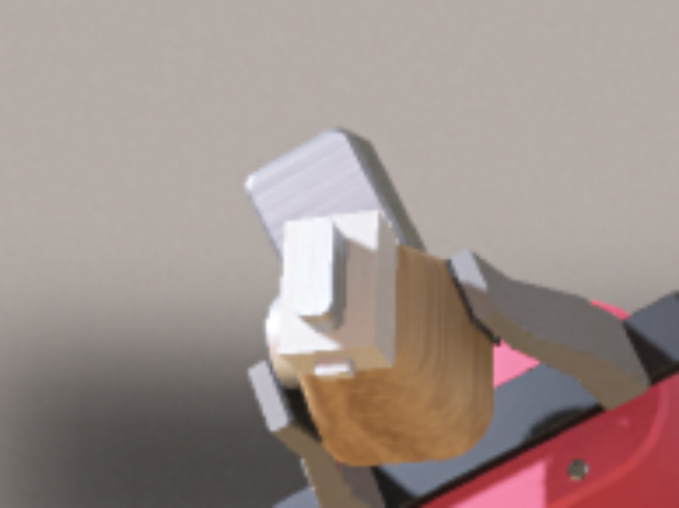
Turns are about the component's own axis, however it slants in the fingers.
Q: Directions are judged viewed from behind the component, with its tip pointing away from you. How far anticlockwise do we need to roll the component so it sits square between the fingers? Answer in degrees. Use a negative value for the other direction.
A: -23

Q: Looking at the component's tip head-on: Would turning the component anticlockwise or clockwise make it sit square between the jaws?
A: anticlockwise
